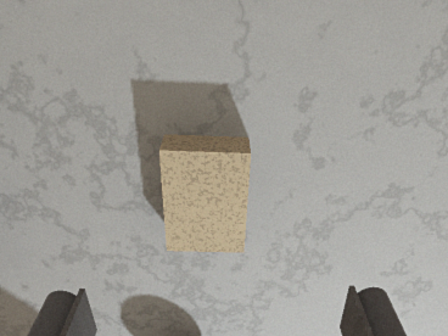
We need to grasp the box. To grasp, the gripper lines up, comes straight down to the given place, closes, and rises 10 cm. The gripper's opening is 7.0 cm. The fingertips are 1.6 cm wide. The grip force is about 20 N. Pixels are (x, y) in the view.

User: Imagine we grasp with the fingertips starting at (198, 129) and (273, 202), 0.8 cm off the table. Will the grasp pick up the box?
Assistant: No
